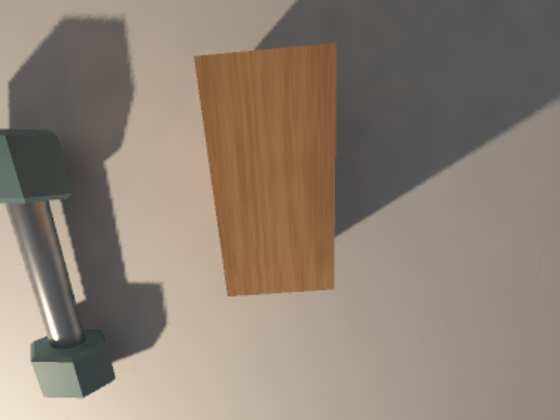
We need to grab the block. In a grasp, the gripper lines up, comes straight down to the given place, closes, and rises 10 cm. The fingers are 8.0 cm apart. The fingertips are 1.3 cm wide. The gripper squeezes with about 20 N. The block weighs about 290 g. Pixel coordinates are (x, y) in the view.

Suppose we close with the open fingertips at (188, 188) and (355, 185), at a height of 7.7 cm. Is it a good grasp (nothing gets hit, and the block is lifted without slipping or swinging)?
Yes
